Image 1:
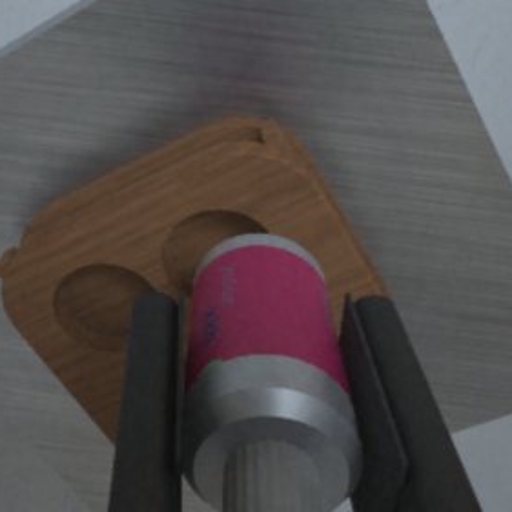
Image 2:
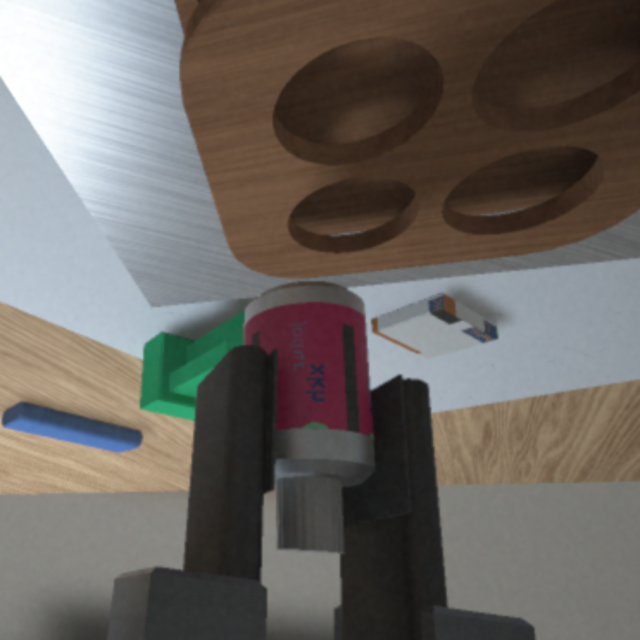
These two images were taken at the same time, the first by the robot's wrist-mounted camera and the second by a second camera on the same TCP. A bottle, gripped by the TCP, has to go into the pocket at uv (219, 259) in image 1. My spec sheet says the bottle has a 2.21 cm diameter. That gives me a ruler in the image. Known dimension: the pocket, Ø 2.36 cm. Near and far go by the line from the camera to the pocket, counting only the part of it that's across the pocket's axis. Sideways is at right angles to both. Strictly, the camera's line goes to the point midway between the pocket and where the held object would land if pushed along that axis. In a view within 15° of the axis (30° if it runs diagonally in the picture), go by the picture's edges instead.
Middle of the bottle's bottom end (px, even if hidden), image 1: (258, 282)
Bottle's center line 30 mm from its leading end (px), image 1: (268, 440)
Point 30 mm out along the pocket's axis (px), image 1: (219, 386)
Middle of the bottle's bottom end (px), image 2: (302, 302)
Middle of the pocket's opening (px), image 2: (351, 218)
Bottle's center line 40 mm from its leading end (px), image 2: (308, 512)
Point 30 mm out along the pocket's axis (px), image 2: (361, 363)
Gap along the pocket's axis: 1.53 cm
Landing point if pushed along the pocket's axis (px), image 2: (300, 235)
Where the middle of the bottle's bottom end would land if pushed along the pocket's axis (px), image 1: (254, 228)

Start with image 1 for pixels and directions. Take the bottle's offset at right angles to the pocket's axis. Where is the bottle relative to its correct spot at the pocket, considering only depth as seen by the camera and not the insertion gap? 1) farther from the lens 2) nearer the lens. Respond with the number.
2

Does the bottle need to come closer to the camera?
No.

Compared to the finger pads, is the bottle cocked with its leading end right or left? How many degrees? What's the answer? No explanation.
Right, 4°

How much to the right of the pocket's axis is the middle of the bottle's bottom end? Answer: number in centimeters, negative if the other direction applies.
0.70

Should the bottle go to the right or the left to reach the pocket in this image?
The left

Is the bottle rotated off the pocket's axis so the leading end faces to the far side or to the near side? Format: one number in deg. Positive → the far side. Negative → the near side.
2

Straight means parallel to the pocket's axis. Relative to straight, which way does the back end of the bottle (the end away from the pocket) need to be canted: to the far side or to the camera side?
Far side

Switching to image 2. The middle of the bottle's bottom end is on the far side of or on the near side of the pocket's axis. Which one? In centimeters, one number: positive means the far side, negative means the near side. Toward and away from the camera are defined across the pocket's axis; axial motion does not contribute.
0.32

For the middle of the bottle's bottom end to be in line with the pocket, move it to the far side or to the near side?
Near side
